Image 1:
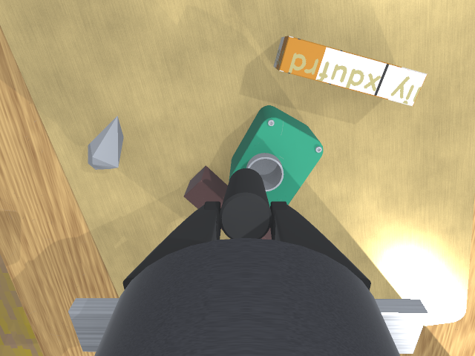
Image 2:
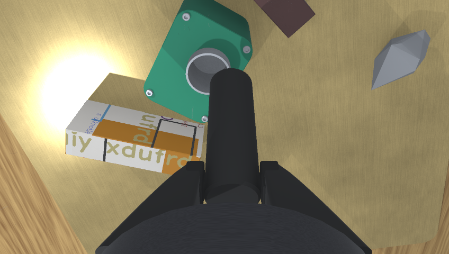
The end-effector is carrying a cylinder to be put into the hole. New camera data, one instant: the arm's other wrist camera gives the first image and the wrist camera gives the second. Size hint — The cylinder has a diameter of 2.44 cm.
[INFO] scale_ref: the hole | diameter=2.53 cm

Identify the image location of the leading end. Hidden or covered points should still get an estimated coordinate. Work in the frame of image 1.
[246, 185]
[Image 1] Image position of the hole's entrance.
[264, 174]
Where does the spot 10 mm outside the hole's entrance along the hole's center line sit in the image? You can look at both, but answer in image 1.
[265, 180]
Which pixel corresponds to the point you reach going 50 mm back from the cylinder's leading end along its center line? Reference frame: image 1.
[245, 203]
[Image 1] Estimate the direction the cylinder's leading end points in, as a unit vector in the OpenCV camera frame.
[0.02, -0.16, 0.99]
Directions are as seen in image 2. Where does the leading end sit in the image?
[231, 84]
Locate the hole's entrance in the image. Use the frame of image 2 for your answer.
[208, 74]
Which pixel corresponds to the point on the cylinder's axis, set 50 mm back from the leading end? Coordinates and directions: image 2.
[231, 148]
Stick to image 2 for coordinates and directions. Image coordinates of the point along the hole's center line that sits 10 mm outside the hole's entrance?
[207, 81]
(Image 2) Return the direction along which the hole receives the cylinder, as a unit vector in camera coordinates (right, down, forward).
[0.01, -0.53, 0.85]
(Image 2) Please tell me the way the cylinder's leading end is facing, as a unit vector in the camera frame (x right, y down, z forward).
[0.01, -0.71, 0.71]
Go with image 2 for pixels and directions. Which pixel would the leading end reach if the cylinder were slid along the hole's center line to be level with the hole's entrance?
[230, 72]
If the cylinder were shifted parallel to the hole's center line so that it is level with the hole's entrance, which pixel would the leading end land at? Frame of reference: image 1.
[246, 176]
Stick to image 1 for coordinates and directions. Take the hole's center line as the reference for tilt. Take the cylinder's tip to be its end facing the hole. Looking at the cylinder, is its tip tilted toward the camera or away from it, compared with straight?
away
